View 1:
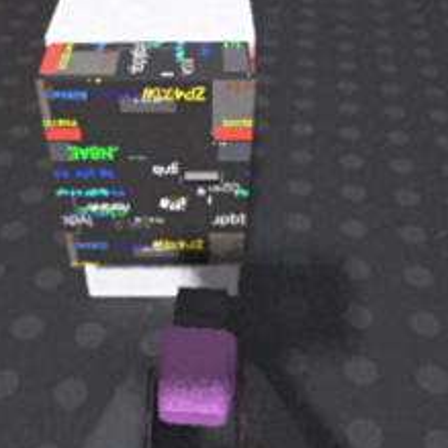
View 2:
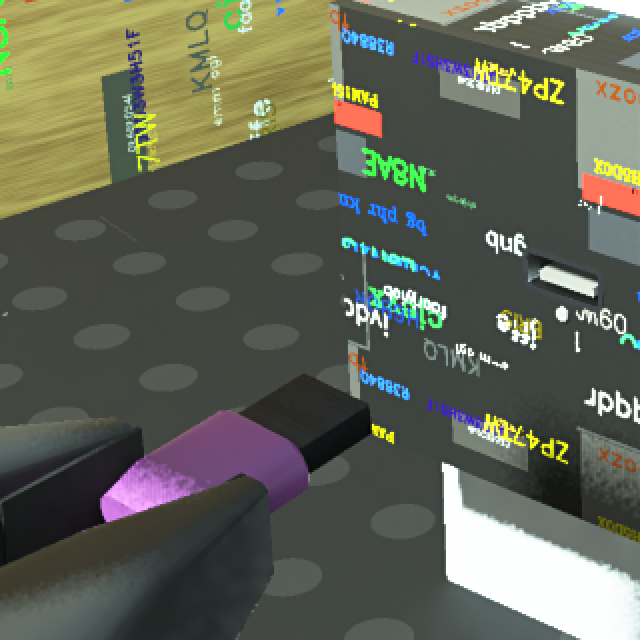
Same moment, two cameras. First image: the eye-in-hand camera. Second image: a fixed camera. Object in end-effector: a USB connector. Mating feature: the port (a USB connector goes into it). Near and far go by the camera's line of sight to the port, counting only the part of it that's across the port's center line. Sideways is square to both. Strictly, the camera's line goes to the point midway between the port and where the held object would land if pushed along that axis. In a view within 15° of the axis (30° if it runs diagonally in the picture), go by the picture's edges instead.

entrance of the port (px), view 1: (201, 177)
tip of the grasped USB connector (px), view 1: (202, 292)
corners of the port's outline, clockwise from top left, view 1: (179, 170), (223, 170), (222, 183), (179, 183)
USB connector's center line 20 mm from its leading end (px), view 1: (196, 368)
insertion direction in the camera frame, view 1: [0.00, -0.67, 0.75]
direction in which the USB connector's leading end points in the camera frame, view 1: [0.07, -0.74, 0.67]
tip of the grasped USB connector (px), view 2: (338, 402)
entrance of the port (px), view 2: (562, 279)
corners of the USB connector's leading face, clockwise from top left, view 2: (304, 371), (369, 402), (374, 433), (309, 401)
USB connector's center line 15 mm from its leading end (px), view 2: (245, 461)
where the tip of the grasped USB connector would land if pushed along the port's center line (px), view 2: (562, 275)
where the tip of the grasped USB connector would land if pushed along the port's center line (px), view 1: (201, 175)
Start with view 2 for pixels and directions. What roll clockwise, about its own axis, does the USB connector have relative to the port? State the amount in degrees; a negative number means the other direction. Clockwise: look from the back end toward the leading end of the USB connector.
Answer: +0.1
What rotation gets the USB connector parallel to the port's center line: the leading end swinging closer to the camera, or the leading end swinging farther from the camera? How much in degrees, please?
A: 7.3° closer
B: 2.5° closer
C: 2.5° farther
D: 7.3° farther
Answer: D
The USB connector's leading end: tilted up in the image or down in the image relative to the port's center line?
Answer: up
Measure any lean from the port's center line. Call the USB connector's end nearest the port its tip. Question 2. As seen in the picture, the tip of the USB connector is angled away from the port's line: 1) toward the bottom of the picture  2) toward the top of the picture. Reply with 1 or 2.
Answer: 2
